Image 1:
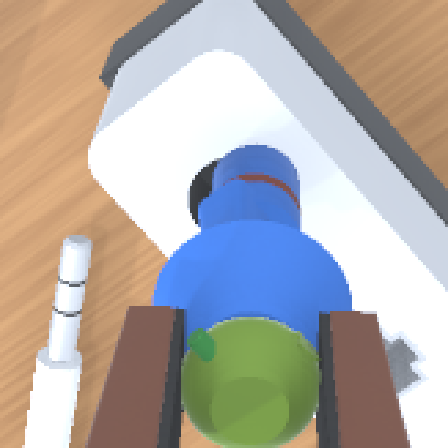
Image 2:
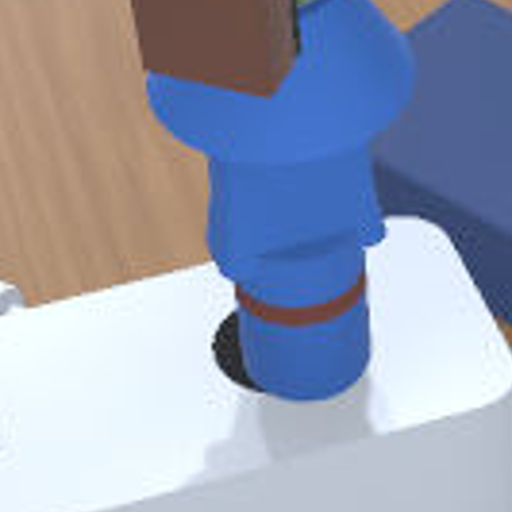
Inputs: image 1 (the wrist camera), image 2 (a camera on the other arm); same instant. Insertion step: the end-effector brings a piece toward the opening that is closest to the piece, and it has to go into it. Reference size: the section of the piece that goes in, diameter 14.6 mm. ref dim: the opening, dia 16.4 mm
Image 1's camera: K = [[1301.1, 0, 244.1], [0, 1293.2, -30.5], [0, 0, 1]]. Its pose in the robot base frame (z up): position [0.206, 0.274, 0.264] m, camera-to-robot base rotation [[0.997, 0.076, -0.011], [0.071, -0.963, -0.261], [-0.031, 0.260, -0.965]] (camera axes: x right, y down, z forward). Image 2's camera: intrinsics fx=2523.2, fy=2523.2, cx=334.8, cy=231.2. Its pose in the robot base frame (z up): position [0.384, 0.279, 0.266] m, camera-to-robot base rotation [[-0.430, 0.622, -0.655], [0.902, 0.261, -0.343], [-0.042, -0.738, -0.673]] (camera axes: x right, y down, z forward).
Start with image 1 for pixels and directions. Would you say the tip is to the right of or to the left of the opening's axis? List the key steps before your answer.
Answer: Tip at [255, 182], opening at [235, 200]
Gap along the axis ≈ 2.4 mm
Pushed straight in, it lands at [255, 176]
Its miss has a component of 18.3 px to the right
Scale that way ≈ 5.9 px/mm
Offset = 18.3 / 5.9 = 3.1 mm
Answer: right
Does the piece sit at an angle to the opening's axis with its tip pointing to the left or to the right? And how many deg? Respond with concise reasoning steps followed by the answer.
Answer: Tip at [255, 182]
50 mm back along its center line: [251, 346]
If it were straight, that would be at [246, 342]
The difference has a component of 4.9 px to the right
At about 7.68 px/mm, that's 4.9 / 7.68 = 0.6 mm
Its back end leans asin(0.6 / 50) = 1° that way, so its tip points to the left
Answer: left, 1°
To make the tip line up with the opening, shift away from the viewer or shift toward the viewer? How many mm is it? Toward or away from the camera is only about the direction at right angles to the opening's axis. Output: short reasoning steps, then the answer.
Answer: Image 1: tip at [255, 182], opening at [235, 200]
Image 2: tip at [307, 357], opening at [283, 343]
Let g be the gap along the axis, d the offset away from image 1's camera, and s the offset to the right in image 1
s ≈ 3.1 mm
In image 1 it looks -3.3 mm out along the axis: 0.43 g + 0.9 d - 0.01 s = -3.3
In image 2 it looks -1.8 mm out along the axis: 0.71 g + 0.34 d - 0.61 s = -1.8
Solving: g = 2.4 mm, d = -4.8 mm
Answer: away, 4.8 mm
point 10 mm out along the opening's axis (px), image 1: [233, 226]
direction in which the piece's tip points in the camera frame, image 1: [0.02, -0.27, 0.96]
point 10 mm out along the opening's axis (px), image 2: [278, 280]
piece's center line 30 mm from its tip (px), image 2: [288, 157]
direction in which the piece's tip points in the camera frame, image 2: [0.06, 0.73, 0.68]
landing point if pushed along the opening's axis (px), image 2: [308, 372]
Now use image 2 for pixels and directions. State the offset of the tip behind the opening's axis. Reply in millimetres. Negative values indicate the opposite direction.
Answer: -5.0
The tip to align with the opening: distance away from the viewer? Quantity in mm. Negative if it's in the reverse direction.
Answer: 5.0
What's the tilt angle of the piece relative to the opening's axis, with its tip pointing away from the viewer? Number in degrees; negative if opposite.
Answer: 0
